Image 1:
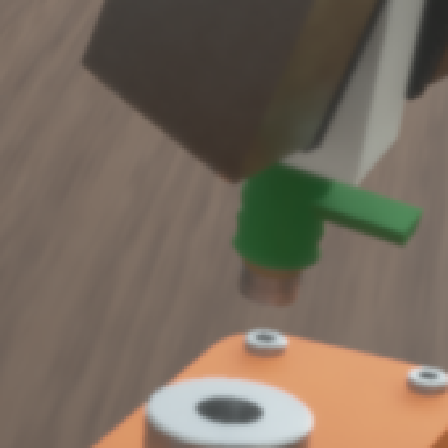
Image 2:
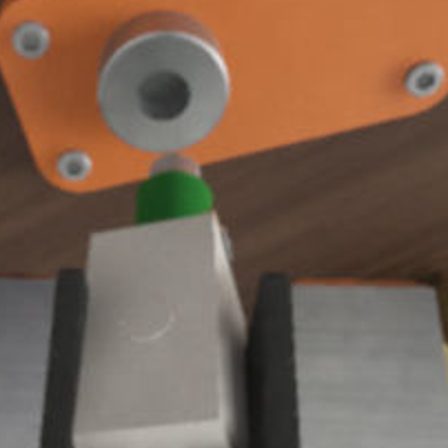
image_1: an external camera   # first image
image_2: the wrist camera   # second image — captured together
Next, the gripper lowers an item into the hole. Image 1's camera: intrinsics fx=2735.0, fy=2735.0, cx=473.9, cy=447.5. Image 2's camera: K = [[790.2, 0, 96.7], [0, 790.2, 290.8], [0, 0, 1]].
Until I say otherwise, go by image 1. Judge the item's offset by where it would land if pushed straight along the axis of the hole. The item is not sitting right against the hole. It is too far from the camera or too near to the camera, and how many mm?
Too near to the camera, by 1 mm.

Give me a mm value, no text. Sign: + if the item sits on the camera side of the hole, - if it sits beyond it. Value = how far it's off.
1

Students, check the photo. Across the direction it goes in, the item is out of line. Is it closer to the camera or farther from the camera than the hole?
Closer

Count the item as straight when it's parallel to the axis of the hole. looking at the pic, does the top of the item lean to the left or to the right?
right

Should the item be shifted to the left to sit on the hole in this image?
Yes

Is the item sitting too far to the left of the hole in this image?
No

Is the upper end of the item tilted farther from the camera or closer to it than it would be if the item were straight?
closer

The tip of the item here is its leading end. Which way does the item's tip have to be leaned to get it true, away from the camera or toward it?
Toward
